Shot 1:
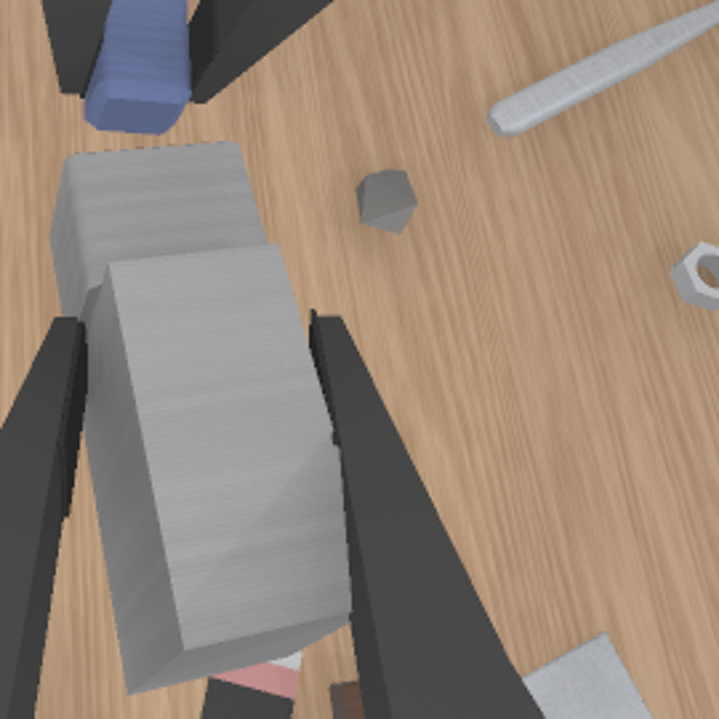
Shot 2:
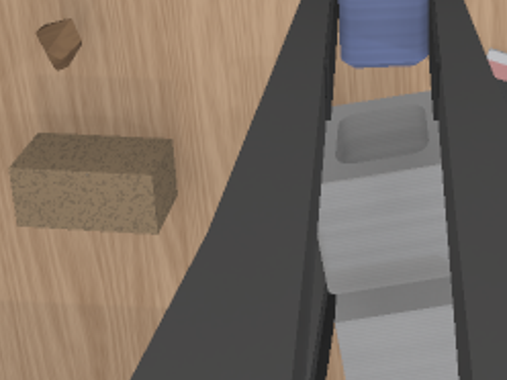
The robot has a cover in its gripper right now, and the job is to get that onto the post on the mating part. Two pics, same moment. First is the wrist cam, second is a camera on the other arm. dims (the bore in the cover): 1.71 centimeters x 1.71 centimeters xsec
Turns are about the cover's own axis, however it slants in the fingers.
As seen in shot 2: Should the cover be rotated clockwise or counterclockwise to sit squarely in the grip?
Clockwise
